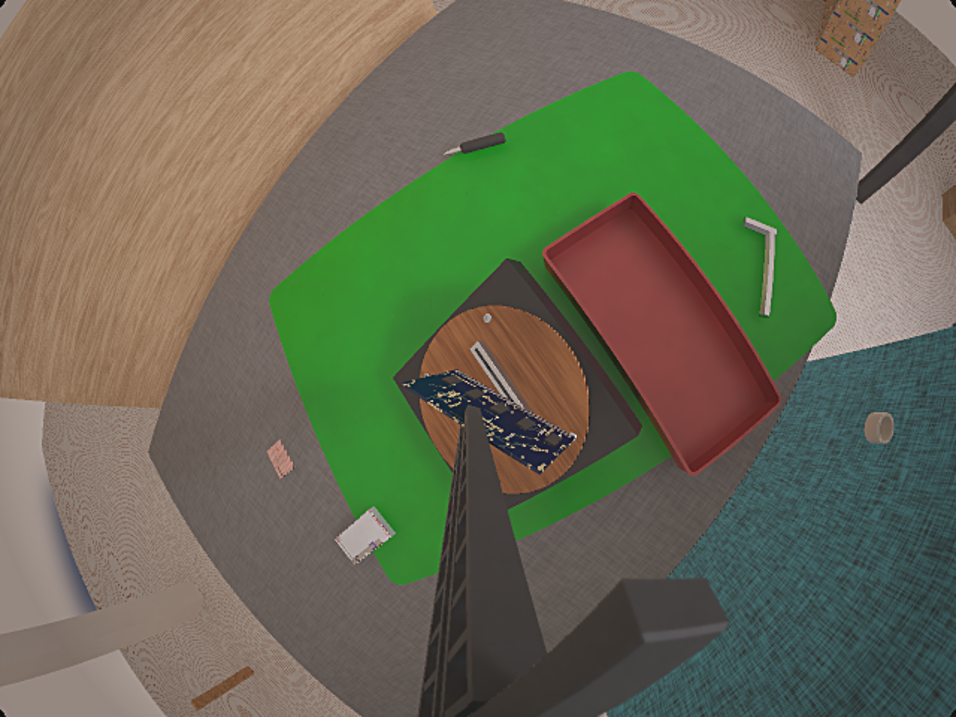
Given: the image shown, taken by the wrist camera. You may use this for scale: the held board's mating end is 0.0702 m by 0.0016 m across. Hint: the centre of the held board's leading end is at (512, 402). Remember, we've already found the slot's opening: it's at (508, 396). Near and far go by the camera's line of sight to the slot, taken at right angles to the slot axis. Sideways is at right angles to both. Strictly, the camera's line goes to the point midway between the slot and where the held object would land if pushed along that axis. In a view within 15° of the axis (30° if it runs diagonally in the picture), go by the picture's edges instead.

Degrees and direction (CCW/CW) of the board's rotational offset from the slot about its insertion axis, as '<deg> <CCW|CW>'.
28 CCW
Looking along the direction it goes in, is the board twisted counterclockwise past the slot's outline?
Yes.
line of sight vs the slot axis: 30 deg
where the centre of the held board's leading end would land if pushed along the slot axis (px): (539, 389)
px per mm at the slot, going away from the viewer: 1.5
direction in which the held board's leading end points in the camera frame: [0.53, -0.12, 0.84]
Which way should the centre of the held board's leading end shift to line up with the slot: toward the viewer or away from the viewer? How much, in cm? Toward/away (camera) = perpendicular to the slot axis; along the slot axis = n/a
away, 2.0 cm
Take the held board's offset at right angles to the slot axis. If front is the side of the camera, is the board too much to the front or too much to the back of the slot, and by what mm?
Too much to the front, 20 mm.
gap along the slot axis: 3.4 cm
